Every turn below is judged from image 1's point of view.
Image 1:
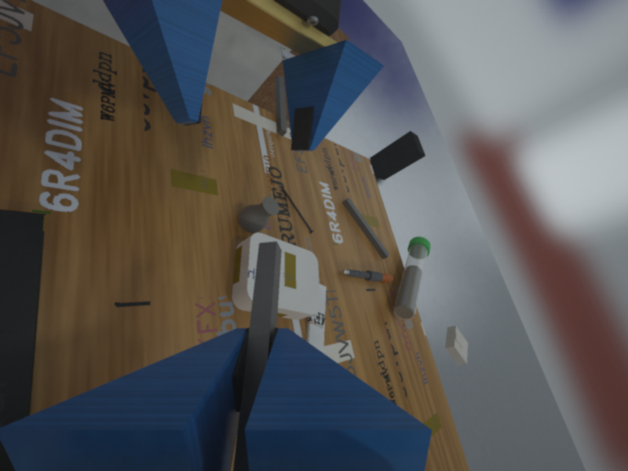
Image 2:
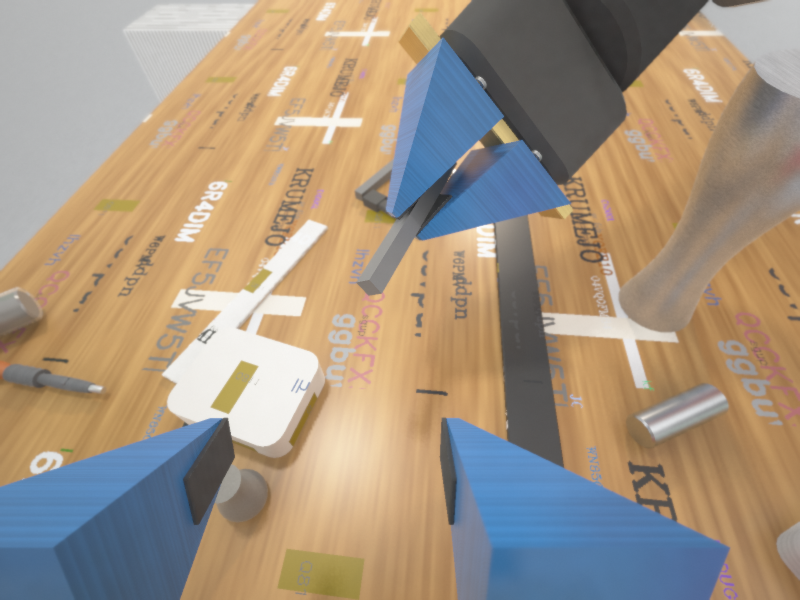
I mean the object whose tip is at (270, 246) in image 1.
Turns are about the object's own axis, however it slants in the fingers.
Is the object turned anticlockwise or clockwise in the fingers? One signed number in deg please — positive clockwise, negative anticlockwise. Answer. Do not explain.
-10
